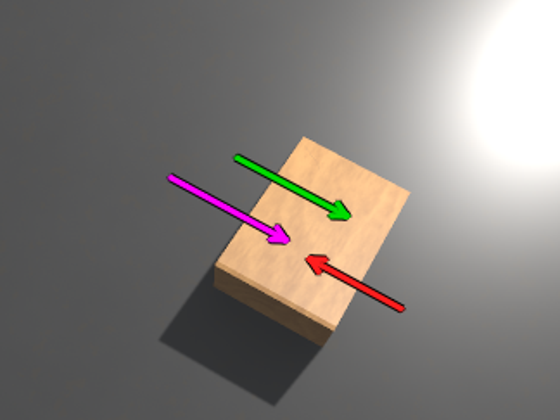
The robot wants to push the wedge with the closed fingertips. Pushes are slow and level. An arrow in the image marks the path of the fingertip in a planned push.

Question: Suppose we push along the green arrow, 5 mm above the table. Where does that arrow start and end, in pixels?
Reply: From [236, 157] to [346, 216]

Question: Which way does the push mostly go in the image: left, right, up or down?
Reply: right

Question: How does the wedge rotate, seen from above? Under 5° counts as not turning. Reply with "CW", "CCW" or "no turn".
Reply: CW
